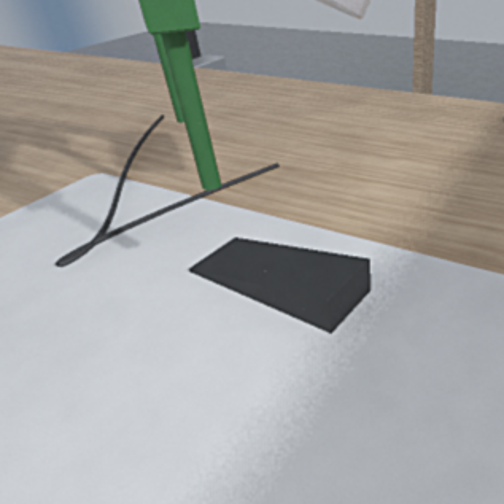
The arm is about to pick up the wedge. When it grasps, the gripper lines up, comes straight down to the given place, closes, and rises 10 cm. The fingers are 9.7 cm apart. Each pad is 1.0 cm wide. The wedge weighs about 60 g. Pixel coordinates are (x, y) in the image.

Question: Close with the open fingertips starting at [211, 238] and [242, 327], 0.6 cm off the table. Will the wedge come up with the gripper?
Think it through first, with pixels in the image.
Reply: Way in: clear.
The fingers overlap it by 0.5 cm from their tips.
They meet a corner or a slope.
That's too steep for friction to hold.
Answer: No.
